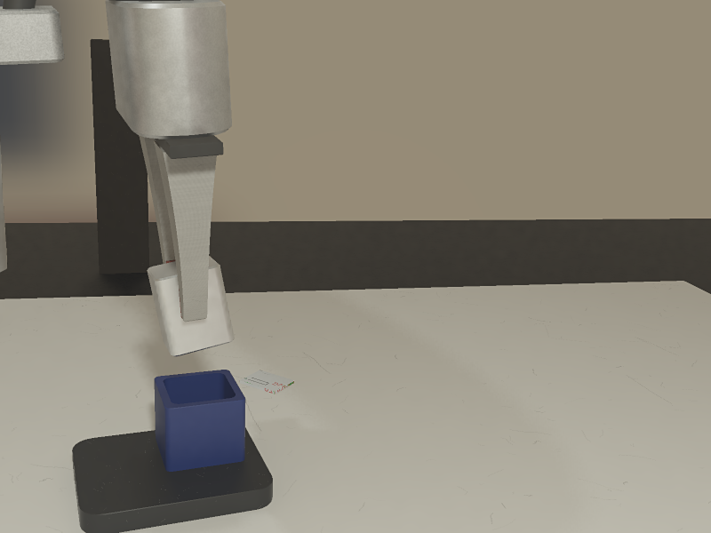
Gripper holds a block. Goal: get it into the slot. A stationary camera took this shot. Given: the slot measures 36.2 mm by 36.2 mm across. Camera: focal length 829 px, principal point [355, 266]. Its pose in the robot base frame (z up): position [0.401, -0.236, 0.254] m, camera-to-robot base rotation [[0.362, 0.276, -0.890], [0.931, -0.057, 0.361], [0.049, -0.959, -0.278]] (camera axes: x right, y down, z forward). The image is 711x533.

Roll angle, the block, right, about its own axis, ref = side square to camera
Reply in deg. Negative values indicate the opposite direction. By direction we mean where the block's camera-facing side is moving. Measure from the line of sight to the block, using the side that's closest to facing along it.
7

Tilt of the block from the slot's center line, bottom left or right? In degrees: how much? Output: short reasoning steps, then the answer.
Bottom at [198, 341]
10 mm back along its center line: [194, 324]
If it were straight, that would be at [198, 324]
The difference has a component of 3.5 px left
At about 1.84 px/mm, that's 3.5 / 1.84 = 1.9 mm
Its tail end leans asin(1.9 / 10) = 11° that way, so its bottom points right
=> 11° right

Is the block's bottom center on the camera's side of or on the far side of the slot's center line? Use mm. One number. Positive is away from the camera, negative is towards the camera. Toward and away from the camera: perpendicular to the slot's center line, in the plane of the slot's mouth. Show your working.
Bottom at [198, 341], slot at [198, 387]
Gap along the axis ≈ 30.9 mm
Pushed straight in, it lands at [198, 392]
Its miss has a component of 4.3 px towards the camera
Scale that way ≈ 0.74 px/mm
Offset = 4.3 / 0.74 = 5.8 mm
=> -5.8

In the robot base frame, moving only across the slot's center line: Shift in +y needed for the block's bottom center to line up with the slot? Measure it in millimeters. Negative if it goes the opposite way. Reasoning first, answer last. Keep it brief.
Move right ≈ 0.1 mm, along [0.19, 0.98, 0.00]
Move away from the camera ≈ 5.8 mm, along [-0.98, 0.19, 0.00]
y: 0.1 × 0.98 + 5.8 × 0.19 = 1.2 mm
=> 1.2

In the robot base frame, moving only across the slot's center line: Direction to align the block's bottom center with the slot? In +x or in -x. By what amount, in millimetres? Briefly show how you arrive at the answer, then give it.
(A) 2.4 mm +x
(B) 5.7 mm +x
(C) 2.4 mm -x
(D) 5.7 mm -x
Move right ≈ 0.1 mm, along [0.19, 0.98, 0.00]
Move away from the camera ≈ 5.8 mm, along [-0.98, 0.19, 0.00]
x: 0.1 × 0.19 + 5.8 × -0.98 = -5.7 mm
=> D

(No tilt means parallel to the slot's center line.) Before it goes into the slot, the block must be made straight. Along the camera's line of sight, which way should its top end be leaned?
Toward the camera

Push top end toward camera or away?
toward

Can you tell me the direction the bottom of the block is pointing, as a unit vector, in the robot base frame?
[0.09, 0.18, -0.98]

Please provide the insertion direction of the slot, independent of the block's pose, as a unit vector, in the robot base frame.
[0.00, 0.00, -1.00]

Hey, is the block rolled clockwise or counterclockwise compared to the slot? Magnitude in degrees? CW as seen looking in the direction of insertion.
0°
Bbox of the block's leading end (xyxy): [164, 325, 234, 357]
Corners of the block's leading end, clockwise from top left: [164, 340], [221, 325], [234, 341], [173, 357]
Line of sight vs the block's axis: 72°
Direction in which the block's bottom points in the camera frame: [0.15, 0.96, 0.25]
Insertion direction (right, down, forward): [-0.05, 0.96, 0.28]
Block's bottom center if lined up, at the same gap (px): [198, 337]
